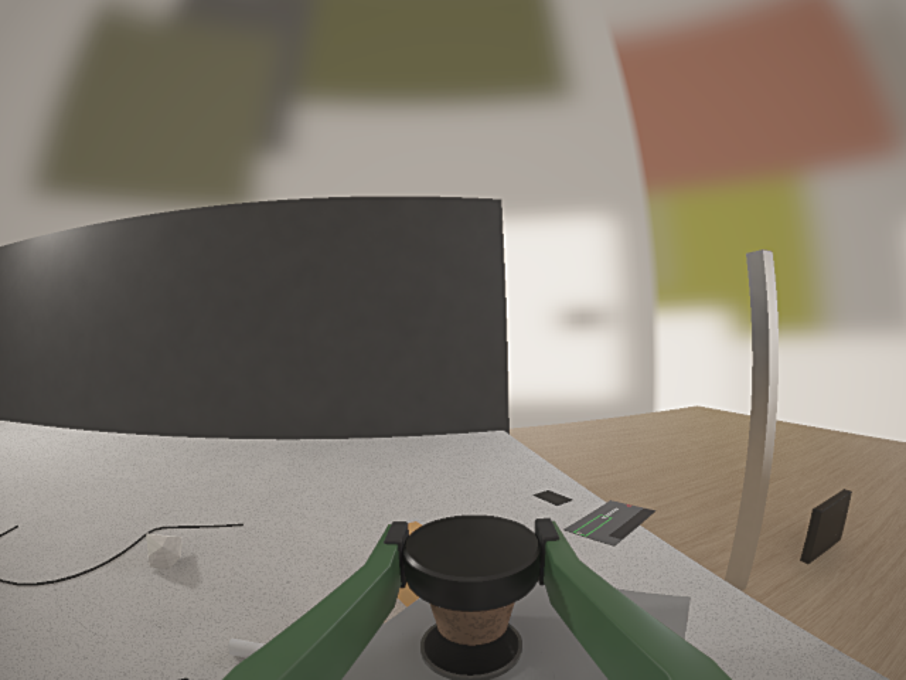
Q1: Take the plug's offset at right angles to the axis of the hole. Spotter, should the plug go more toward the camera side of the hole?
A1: Yes
